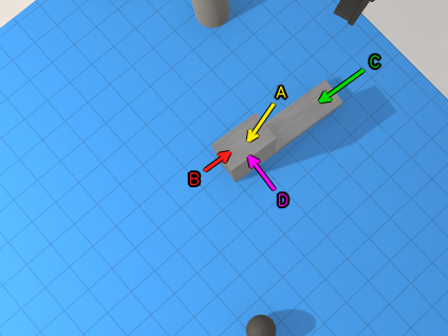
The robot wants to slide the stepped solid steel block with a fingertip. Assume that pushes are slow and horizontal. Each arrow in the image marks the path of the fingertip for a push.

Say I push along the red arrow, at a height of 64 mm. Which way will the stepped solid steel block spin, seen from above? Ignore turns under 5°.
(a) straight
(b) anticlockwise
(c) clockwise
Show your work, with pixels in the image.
The push goes from [205, 170] to [228, 153].
In the image, it goes mostly right.
The center of mass is at [256, 142]. Projected to the push's height, it's at [255, 134].
The push's line passes through the center of mass.
Pushing right, through the center of mass, slides it with almost no turn.
Answer: a
